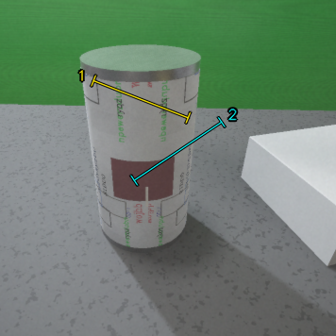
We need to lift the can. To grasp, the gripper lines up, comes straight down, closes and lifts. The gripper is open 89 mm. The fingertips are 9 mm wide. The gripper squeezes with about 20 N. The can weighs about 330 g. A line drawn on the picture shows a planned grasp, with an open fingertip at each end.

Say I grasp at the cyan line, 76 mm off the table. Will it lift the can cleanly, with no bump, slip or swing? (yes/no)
no
